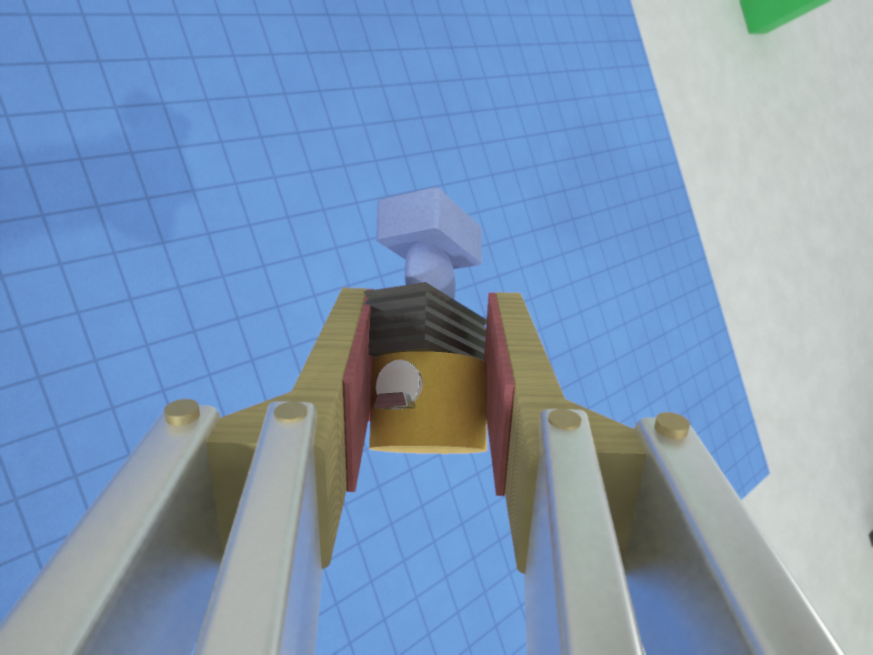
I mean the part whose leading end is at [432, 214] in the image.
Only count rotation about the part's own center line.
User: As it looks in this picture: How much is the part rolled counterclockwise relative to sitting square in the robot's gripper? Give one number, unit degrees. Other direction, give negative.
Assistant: +28
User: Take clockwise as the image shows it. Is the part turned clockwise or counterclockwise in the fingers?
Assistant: Counterclockwise
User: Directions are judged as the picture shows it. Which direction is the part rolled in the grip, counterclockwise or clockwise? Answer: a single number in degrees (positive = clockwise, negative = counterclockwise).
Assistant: -28
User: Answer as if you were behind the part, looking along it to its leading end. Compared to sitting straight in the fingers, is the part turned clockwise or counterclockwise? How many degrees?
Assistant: Counterclockwise, 28°
